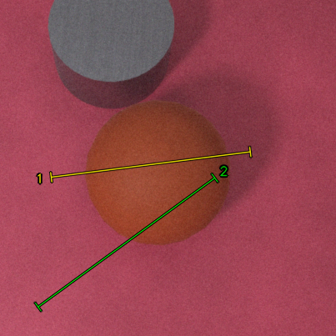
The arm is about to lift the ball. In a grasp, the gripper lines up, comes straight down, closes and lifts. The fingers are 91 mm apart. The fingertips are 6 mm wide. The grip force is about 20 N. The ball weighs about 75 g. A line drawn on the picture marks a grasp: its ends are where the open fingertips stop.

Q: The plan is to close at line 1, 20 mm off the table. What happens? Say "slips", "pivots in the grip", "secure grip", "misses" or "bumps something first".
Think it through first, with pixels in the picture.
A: Open fingertips: [51, 177] and [250, 151]
Way in: clear.
The fingers overlap it by 41 mm from their tips.
Width at the pads: 61 mm
Once gripped, the pads press on it about 10° from head-on.
Weight: about 75 g
Center of mass: [157, 173], 7 mm horizontally from the middle of where it's gripped
The pads can hold that.
Answer: secure grip
